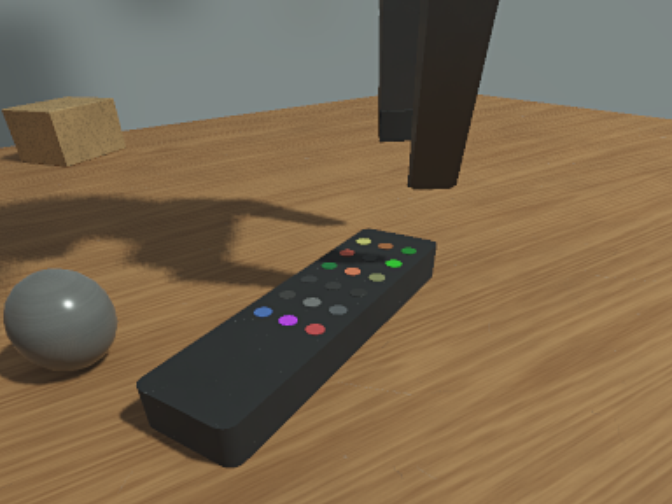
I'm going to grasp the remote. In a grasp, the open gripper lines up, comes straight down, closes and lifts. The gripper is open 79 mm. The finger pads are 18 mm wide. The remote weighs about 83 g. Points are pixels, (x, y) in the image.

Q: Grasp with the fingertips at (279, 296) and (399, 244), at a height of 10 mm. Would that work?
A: No.
